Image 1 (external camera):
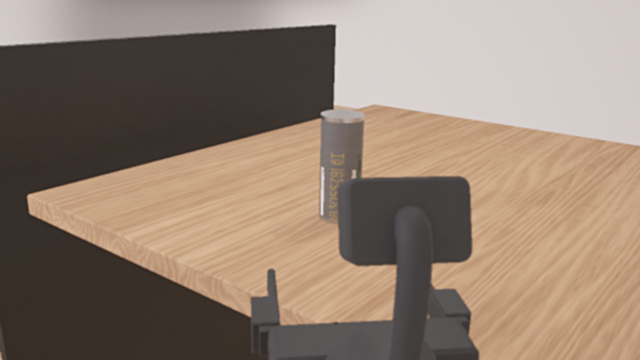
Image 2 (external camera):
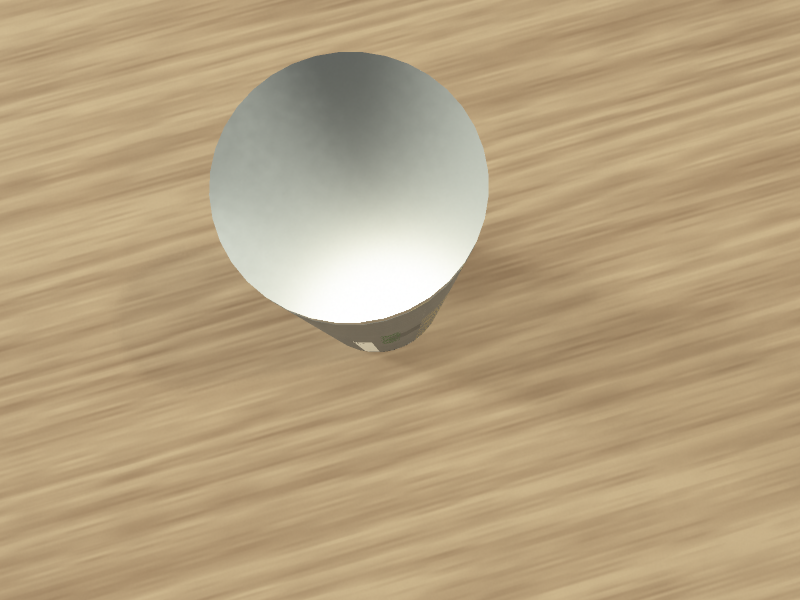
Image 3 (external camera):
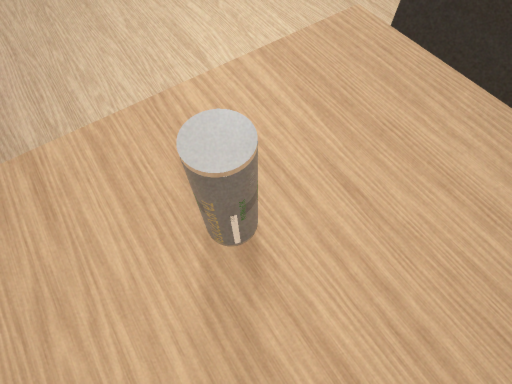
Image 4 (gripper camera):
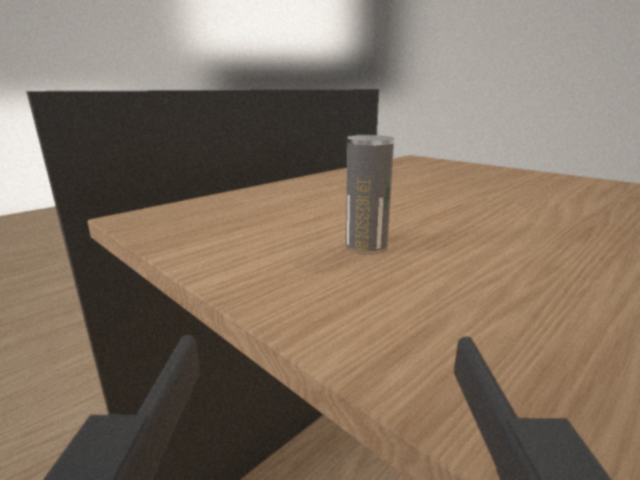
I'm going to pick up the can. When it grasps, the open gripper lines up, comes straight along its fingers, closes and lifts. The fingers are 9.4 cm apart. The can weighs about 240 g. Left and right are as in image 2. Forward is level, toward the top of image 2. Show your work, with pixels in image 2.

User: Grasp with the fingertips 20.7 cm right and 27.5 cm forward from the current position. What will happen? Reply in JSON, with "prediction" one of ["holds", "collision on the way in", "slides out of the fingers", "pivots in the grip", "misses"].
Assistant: Open fingertips: (179, 128) and (497, 308)
Their height above the table: 9.4 cm
Way in: clear.
The fingers overlap it by 2.7 cm from their tips.
Width at the pads: 5.0 cm
Once gripped, the pads press on it about 15° from head-on.
Weight: about 240 g
Center of mass: (368, 253)
The pads can hold that.
Answer: {"prediction": "holds"}
